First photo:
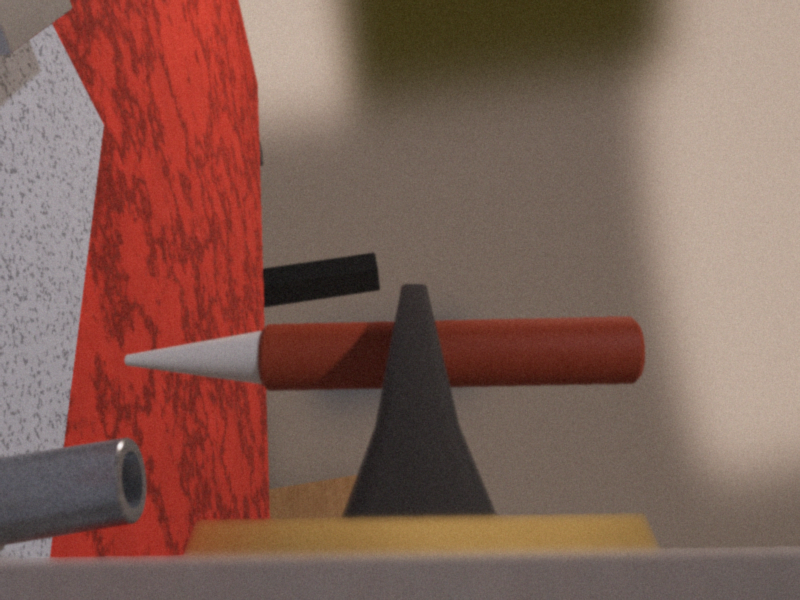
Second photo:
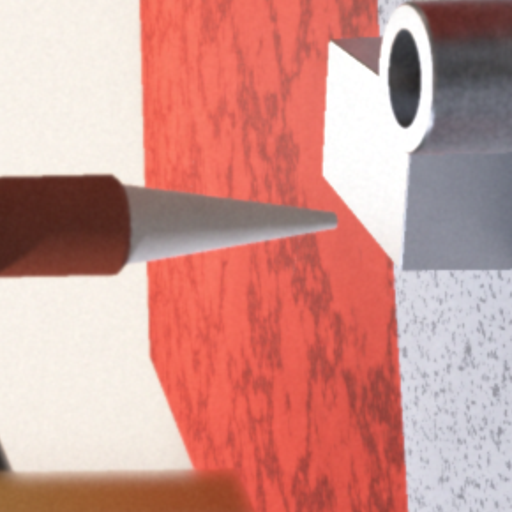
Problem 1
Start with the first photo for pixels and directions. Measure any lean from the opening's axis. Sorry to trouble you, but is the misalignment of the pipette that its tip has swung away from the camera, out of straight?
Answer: Yes

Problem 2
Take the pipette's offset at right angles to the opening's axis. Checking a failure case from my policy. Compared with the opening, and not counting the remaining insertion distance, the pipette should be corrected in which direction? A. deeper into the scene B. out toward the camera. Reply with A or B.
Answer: A

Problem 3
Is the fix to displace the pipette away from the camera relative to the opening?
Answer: Yes

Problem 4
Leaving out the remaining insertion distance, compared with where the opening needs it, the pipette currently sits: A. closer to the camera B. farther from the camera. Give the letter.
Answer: A

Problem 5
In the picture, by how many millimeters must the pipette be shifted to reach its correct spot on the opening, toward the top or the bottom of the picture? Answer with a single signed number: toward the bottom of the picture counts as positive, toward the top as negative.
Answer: +23.0 mm

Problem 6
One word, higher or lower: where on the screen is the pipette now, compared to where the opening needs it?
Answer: higher

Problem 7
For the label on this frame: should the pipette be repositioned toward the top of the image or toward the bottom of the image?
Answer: Bottom

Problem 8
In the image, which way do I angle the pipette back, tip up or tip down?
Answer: Tip down

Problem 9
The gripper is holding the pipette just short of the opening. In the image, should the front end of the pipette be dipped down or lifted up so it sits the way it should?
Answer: down

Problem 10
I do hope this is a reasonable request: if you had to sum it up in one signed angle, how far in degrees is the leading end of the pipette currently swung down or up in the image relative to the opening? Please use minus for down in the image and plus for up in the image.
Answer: +8°
